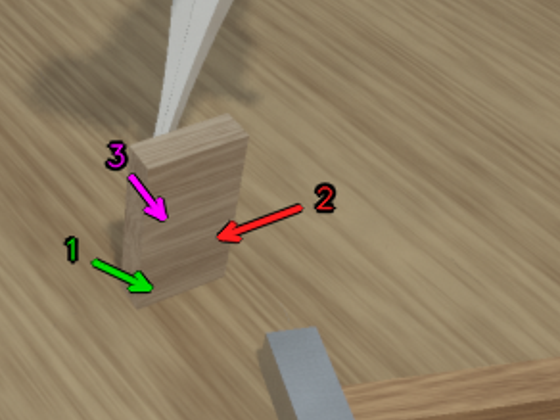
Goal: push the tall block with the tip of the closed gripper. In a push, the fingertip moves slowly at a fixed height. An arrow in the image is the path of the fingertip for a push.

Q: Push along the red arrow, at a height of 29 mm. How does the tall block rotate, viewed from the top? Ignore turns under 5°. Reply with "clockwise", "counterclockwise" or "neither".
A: neither
